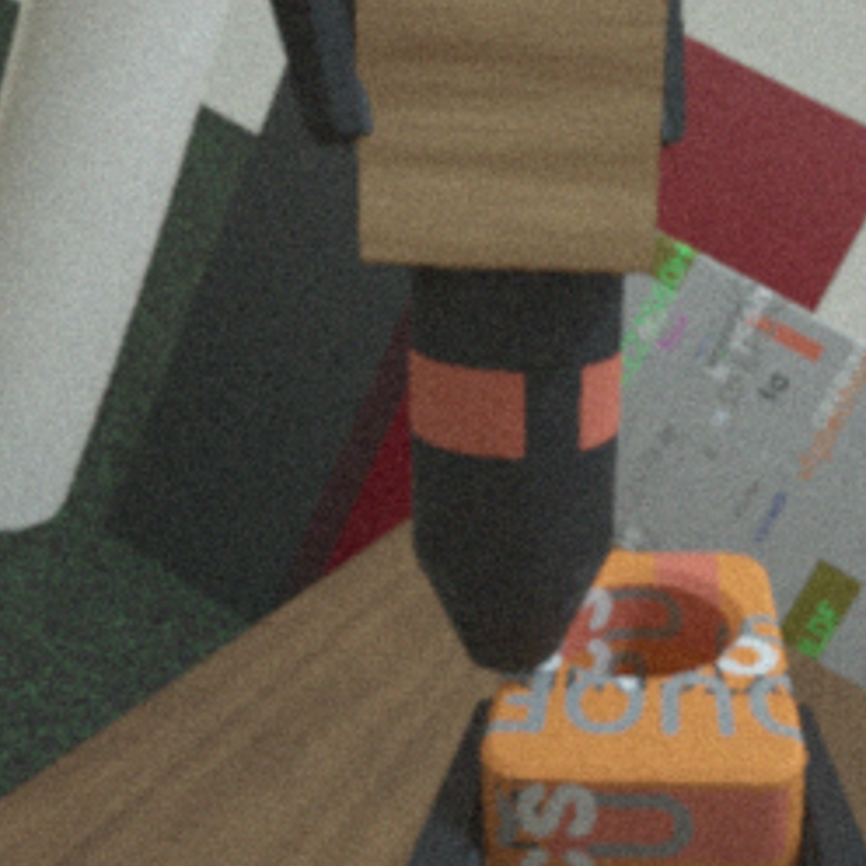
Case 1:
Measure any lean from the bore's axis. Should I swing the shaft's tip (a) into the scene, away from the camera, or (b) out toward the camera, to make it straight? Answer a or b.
a
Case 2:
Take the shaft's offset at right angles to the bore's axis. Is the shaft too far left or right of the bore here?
left
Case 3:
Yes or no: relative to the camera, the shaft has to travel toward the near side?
No
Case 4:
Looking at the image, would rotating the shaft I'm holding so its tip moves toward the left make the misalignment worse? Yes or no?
Yes
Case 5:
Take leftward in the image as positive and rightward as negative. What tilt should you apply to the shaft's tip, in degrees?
-2°
